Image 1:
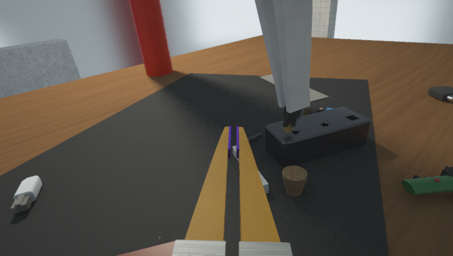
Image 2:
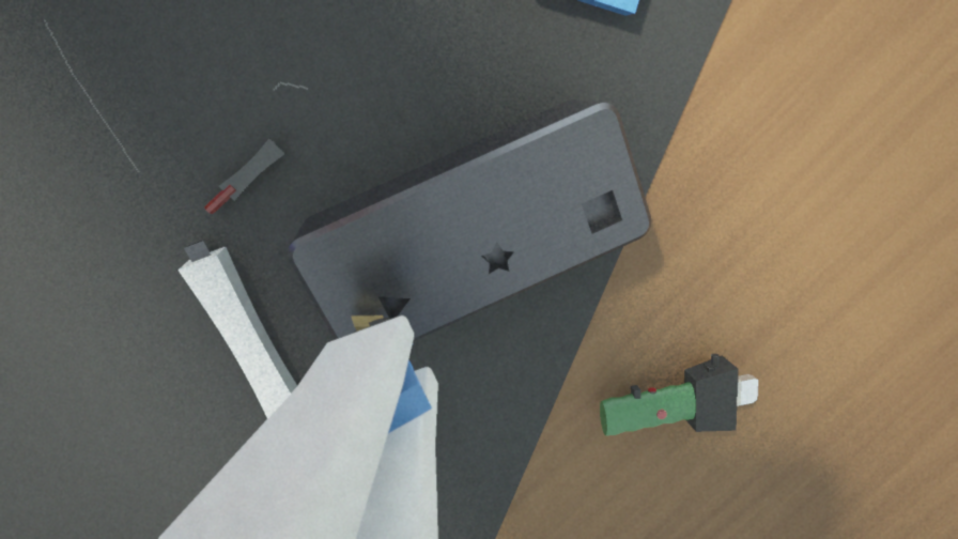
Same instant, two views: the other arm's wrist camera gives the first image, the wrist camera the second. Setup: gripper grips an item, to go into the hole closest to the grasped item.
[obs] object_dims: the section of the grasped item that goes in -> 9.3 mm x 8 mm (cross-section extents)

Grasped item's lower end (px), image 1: (287, 131)
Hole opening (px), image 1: (295, 132)
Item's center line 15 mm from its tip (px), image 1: (290, 117)
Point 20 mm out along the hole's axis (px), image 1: (296, 114)
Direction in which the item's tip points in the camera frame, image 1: [-0.08, 0.89, 0.45]
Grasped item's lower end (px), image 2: (366, 323)
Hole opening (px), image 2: (393, 306)
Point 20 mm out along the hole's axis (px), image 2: (394, 334)
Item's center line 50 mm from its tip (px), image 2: (397, 407)
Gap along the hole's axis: 3.6 mm
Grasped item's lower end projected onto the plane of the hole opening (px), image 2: (366, 319)
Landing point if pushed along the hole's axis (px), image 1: (287, 134)
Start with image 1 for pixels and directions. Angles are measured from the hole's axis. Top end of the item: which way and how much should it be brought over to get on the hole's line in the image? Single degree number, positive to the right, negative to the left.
-9°
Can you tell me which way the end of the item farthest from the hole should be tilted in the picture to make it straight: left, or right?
Left
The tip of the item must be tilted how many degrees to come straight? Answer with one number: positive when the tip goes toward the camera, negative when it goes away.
-3°
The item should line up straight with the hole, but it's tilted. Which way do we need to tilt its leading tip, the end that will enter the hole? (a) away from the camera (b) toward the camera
a
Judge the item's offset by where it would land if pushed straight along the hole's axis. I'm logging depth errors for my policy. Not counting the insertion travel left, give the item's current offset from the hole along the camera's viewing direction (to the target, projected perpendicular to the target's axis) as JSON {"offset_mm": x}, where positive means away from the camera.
{"offset_mm": -5.0}
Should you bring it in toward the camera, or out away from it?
Out away from it
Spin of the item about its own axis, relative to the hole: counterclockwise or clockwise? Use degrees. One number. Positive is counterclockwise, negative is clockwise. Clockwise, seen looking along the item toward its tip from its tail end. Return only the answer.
1
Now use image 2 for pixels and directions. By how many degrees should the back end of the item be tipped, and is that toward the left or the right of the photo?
10°, toward the left.
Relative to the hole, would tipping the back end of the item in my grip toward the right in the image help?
No
